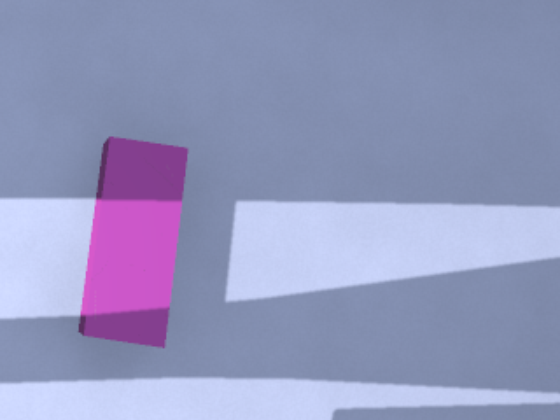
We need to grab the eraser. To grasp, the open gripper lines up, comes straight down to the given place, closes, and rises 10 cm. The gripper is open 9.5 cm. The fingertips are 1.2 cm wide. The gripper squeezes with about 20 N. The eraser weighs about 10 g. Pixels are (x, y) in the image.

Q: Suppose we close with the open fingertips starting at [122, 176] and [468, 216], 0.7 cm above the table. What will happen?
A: A finger hits the eraser on the way in.
